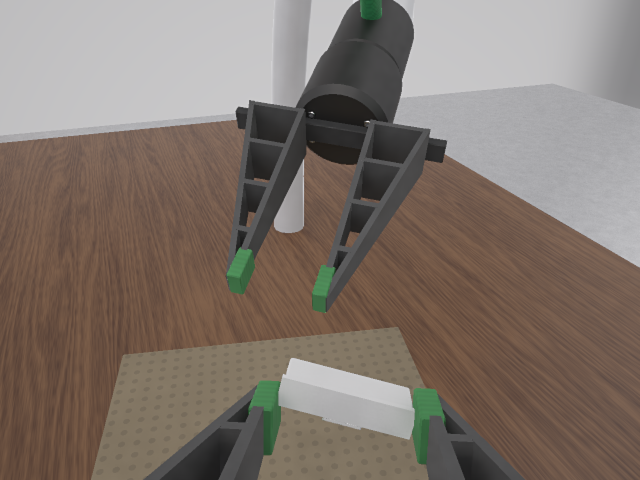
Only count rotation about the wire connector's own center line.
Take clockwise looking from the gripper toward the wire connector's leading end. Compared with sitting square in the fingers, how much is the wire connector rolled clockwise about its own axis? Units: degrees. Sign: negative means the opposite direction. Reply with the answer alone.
13

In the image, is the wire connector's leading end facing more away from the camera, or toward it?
Away
